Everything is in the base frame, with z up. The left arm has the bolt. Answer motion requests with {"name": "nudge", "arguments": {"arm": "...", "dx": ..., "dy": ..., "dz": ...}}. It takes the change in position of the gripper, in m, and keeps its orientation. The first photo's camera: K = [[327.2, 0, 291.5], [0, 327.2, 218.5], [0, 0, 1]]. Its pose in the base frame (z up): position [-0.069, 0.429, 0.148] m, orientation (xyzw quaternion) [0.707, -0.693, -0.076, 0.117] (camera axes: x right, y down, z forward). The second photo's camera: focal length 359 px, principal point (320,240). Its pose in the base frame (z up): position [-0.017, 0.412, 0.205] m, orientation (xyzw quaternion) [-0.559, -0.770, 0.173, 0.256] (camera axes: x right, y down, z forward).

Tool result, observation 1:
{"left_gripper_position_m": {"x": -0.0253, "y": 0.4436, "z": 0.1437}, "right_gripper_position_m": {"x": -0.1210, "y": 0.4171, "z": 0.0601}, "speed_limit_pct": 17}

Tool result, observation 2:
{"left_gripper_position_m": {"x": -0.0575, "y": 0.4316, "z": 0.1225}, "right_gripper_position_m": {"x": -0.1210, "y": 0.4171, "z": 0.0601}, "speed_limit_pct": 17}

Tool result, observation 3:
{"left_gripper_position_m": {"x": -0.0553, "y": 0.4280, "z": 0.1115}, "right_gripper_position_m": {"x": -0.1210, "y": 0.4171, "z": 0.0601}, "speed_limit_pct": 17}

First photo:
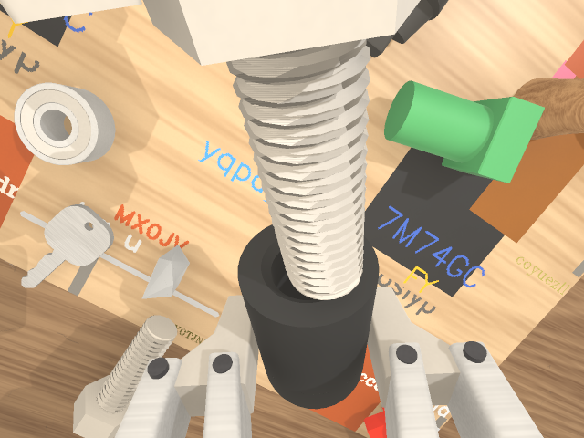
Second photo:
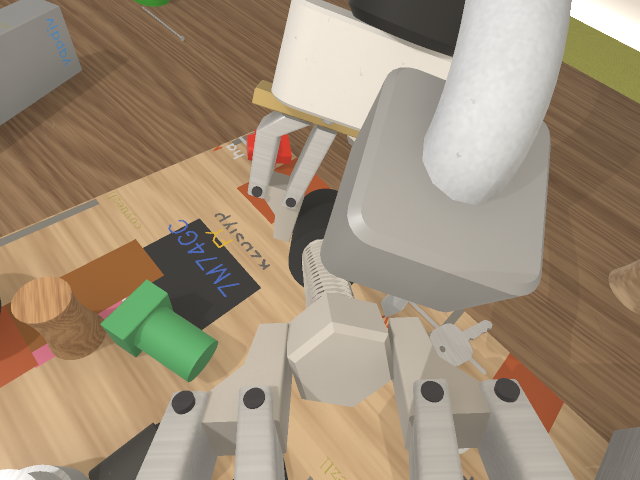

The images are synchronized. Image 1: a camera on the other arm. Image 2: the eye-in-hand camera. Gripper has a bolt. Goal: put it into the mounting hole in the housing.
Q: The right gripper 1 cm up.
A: {"name": "nudge", "arguments": {"arm": "right", "dx": 0.0000, "dy": 0.0000, "dz": 0.0100}}
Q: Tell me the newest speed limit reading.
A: 17%
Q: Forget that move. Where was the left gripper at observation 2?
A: {"x": -0.0575, "y": 0.4316, "z": 0.1225}
